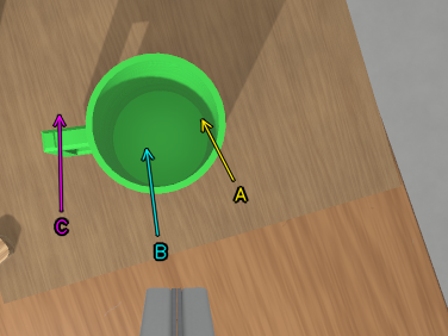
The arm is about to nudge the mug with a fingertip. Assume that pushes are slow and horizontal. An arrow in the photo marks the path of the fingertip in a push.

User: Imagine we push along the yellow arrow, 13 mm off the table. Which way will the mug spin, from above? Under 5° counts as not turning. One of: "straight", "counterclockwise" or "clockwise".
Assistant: counterclockwise
